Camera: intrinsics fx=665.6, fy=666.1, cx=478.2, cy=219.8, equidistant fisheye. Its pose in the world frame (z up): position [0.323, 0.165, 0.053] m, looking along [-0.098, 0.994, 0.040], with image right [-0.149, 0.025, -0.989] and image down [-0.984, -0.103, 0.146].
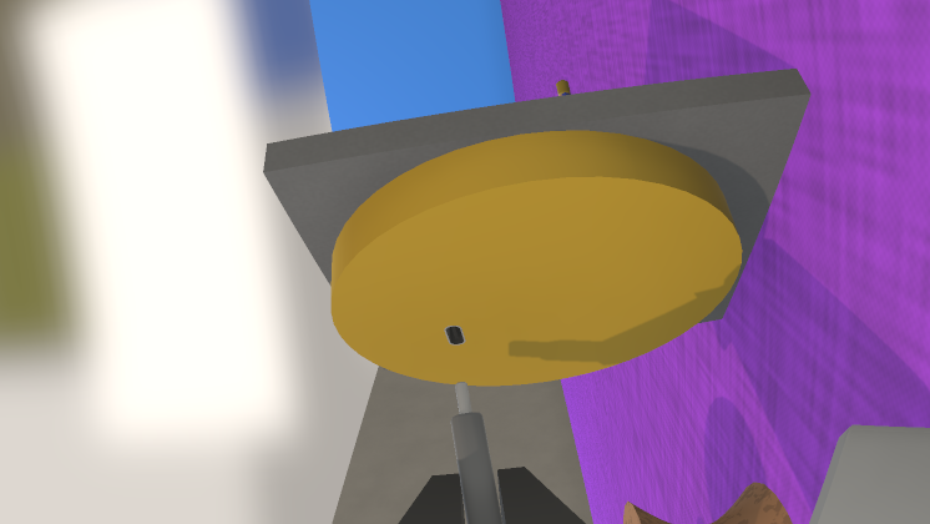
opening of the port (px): (455, 335)
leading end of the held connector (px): (461, 388)
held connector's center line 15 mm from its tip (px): (473, 458)
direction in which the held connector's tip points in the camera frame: [-0.16, -0.80, 0.57]
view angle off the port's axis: 64.5 deg
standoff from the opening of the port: 10 mm
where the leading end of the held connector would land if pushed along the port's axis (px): (457, 345)
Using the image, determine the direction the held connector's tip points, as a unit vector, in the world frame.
[0.76, 0.65, 0.07]
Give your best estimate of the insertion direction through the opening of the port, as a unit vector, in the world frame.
[0.76, 0.65, 0.00]
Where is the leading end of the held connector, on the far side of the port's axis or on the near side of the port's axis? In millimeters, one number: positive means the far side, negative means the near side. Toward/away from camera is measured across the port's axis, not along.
5
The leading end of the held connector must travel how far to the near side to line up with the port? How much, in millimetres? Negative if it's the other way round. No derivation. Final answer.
5
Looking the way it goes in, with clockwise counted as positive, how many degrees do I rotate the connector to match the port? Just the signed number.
-5.4
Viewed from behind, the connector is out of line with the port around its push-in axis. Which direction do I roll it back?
Counterclockwise
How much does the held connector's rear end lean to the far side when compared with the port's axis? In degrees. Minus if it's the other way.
-0.2
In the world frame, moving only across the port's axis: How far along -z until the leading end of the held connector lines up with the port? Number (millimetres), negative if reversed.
0
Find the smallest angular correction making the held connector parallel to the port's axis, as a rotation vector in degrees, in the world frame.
[-3, 3, 0]
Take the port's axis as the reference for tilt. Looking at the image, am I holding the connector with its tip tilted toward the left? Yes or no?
Yes
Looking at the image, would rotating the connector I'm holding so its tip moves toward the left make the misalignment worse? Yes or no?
Yes
